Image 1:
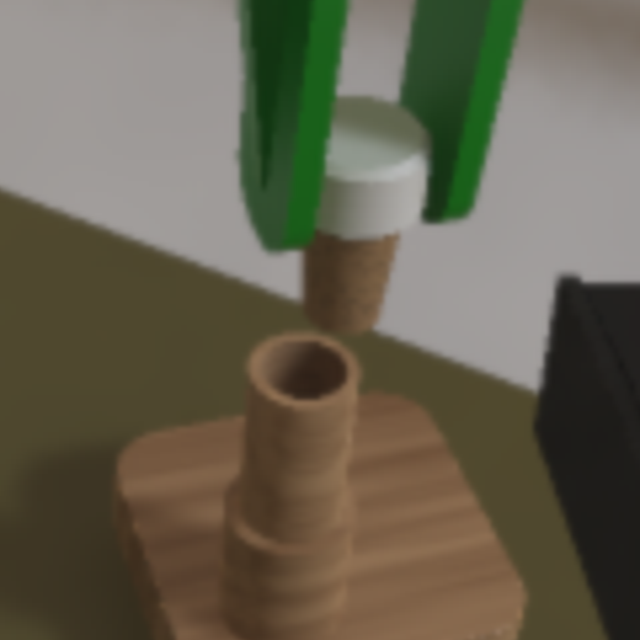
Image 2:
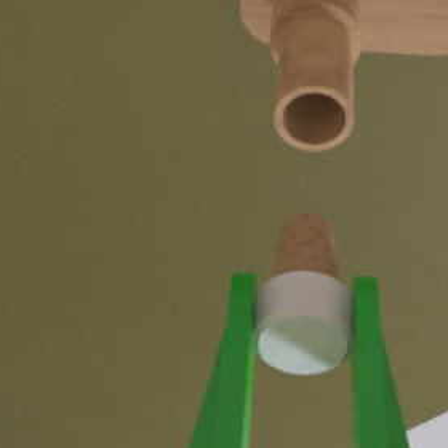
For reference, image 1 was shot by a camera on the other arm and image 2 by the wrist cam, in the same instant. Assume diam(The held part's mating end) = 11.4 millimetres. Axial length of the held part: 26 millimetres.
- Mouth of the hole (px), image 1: (304, 369)
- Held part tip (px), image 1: (341, 308)
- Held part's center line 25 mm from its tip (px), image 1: (360, 138)
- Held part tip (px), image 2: (306, 233)
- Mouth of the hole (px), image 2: (314, 119)
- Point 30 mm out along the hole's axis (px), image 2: (311, 230)
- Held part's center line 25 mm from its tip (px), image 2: (302, 342)
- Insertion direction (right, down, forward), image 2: [0.01, -0.69, 0.72]
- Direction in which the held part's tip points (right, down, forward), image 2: [0.02, -0.70, 0.72]
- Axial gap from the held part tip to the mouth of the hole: 19.4 mm
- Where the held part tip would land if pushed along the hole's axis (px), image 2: (308, 164)
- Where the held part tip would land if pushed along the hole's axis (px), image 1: (328, 424)
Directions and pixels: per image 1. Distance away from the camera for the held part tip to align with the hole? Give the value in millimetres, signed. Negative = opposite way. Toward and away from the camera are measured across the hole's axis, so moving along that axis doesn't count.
9.8
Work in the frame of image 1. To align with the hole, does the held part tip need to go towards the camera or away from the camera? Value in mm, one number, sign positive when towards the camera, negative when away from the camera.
-9.8
